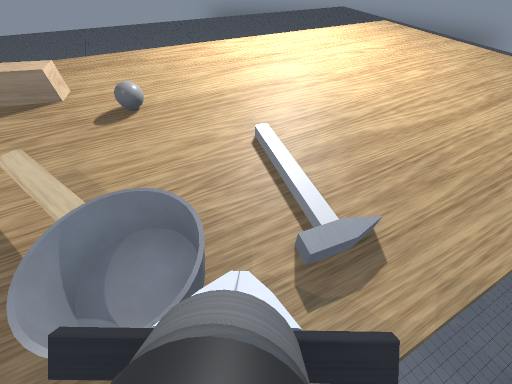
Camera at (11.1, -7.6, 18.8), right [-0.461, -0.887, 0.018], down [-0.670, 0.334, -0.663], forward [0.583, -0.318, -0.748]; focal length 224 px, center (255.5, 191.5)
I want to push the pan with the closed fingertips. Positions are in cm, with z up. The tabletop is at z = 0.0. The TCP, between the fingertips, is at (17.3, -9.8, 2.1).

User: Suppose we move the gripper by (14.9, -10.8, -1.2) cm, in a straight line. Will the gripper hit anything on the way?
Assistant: Yes

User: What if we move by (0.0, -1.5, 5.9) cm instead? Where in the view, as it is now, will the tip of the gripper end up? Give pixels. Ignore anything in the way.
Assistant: (259, 222)

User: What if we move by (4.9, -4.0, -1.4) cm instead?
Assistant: (256, 216)
